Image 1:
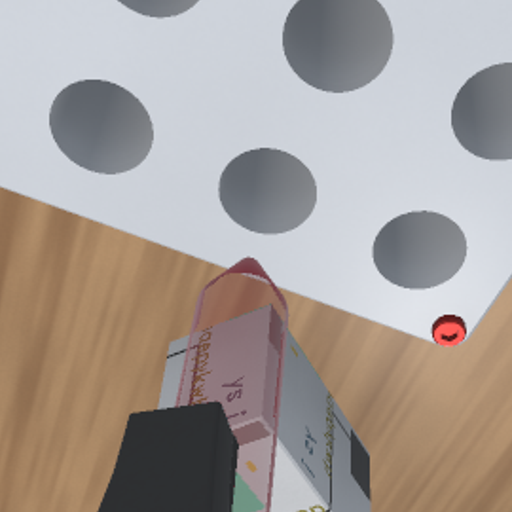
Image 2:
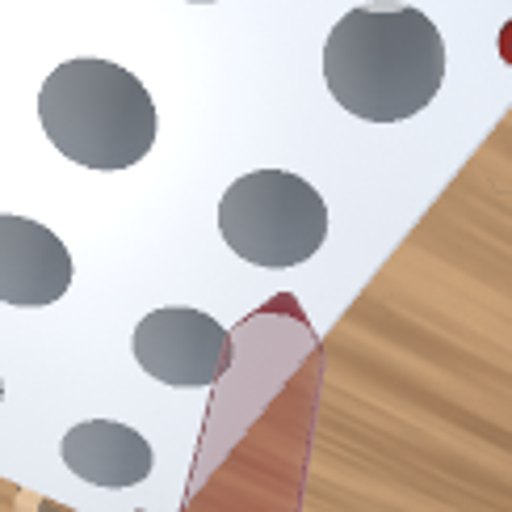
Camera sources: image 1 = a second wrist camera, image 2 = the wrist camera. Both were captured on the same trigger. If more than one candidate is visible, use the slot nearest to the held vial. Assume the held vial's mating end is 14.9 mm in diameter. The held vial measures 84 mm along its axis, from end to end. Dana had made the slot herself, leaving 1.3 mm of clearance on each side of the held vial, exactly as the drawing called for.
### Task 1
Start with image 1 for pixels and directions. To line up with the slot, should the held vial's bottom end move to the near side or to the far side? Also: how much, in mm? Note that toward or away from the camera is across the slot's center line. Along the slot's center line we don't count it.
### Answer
Near side, 4 mm
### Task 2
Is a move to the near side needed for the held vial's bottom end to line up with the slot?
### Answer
Yes
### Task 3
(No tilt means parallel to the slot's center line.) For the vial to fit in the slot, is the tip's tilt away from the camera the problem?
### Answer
Yes
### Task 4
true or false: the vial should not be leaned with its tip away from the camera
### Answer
true
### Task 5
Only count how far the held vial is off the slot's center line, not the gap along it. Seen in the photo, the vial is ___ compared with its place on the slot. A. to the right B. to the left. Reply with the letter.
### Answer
B
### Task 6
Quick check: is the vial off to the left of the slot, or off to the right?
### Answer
It's off to the left.
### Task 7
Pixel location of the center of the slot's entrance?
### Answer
(267, 192)
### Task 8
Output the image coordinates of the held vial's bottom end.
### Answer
(249, 266)
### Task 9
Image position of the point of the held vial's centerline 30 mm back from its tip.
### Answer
(232, 377)
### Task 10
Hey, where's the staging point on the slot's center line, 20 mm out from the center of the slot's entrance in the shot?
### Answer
(261, 260)
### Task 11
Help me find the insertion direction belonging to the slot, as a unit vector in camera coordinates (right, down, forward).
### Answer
[0.02, -0.74, 0.68]
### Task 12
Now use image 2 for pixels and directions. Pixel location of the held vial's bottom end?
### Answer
(285, 301)
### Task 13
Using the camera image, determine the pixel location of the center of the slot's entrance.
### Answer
(273, 220)
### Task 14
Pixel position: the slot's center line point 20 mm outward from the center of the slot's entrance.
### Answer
(264, 295)
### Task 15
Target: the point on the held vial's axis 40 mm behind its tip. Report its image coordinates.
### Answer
(245, 488)
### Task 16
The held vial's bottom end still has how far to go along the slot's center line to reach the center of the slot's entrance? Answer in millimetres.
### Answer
17 mm
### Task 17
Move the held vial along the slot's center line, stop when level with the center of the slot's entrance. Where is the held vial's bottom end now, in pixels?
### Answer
(291, 236)
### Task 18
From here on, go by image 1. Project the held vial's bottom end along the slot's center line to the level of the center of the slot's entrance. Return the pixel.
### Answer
(255, 208)
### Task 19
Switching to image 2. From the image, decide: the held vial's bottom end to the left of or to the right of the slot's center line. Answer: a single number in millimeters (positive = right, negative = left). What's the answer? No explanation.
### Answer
3
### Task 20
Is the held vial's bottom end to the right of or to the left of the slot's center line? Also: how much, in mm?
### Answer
Right, 3 mm
